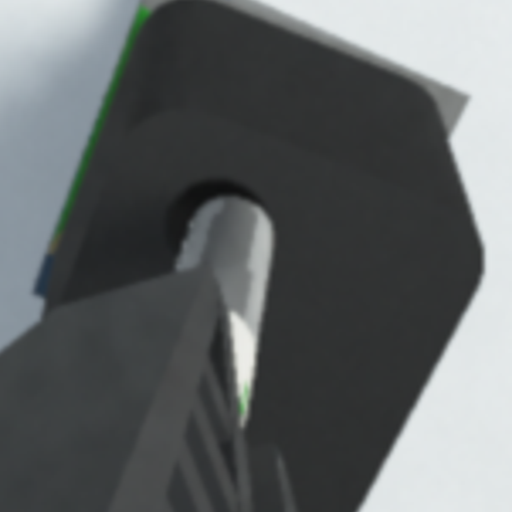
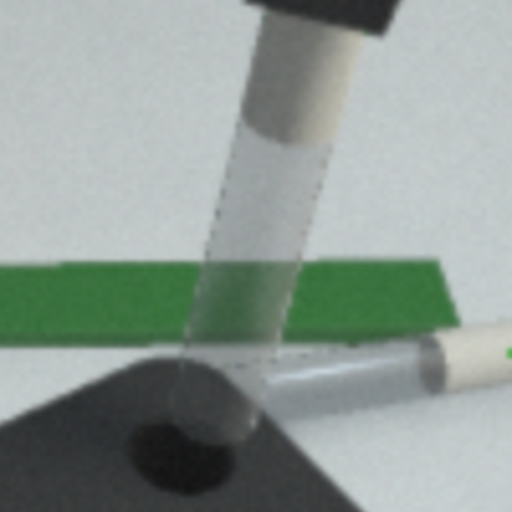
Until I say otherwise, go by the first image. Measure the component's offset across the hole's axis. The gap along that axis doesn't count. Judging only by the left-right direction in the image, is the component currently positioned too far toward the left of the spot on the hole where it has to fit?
No

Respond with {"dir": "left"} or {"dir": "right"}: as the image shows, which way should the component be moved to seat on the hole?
{"dir": "left"}

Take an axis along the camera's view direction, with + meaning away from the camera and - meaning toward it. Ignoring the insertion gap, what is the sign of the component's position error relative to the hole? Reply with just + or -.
-

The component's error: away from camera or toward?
Toward the camera.

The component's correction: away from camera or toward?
Away from the camera.

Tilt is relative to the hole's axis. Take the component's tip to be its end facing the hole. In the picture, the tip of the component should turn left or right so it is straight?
left

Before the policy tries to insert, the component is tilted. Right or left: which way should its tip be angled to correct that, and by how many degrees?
Left, 4 degrees

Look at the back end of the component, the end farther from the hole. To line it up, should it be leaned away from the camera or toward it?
Away
